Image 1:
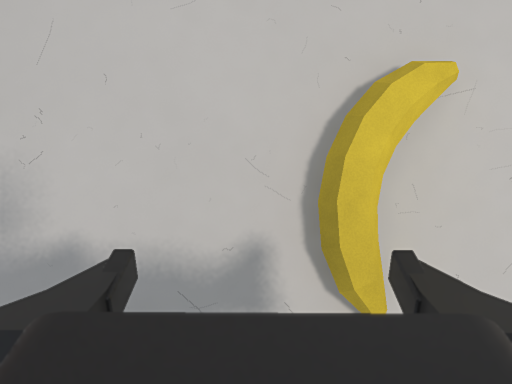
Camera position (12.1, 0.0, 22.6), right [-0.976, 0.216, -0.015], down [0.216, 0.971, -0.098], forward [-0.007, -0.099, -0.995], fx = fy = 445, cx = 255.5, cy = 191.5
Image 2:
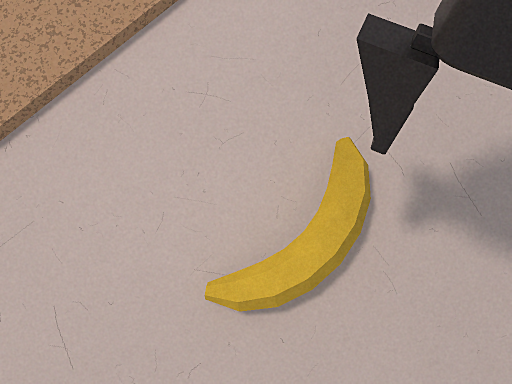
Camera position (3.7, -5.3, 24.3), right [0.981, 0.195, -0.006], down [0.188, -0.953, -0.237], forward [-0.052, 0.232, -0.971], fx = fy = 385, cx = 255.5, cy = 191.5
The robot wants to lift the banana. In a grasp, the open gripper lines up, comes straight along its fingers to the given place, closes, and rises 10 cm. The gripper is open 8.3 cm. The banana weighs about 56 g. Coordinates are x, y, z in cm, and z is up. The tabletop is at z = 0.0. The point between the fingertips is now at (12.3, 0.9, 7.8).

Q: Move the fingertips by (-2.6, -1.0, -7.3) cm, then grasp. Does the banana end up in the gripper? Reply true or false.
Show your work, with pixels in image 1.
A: Open fingertips: (225, 222) and (393, 223)
Their height above the table: 0.5 cm
Way in: clear.
The fingers overlap it by 2.3 cm from their tips.
Width at the pads: 2.9 cm
Once gripped, the pads press on it about 10° from head-on.
Weight: about 56 g
Center of mass: (370, 171)
The pads can hold that.
Answer: true
